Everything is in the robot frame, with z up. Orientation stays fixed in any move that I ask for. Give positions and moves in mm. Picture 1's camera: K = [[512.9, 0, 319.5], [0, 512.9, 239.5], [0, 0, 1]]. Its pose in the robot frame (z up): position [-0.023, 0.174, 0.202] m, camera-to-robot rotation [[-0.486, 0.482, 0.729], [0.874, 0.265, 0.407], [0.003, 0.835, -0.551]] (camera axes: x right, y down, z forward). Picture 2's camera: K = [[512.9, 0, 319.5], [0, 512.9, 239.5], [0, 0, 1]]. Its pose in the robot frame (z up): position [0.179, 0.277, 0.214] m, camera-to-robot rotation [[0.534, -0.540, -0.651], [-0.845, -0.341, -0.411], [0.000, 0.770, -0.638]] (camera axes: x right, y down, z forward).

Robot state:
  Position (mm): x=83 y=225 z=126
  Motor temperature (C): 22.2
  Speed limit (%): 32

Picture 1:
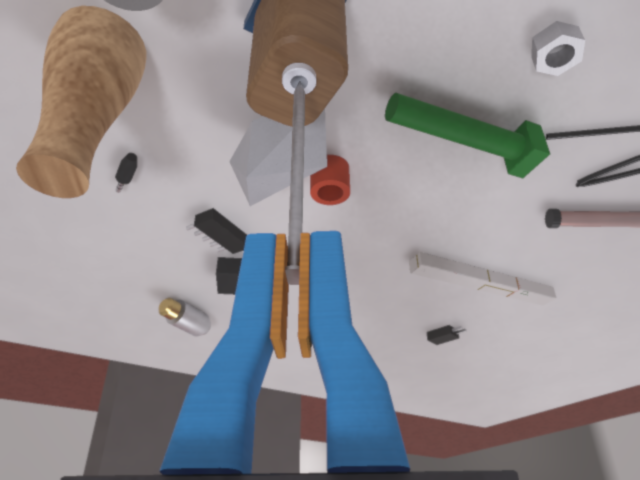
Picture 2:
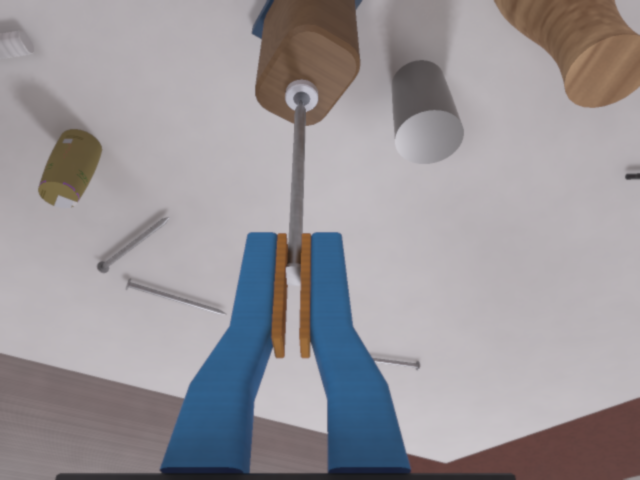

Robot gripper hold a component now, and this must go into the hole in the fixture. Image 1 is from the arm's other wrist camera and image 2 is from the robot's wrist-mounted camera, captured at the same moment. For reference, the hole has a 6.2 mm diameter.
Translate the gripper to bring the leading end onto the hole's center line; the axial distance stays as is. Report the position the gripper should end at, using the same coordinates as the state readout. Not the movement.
x=84 y=225 z=126
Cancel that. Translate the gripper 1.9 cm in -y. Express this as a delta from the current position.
x=0 y=-19 z=0
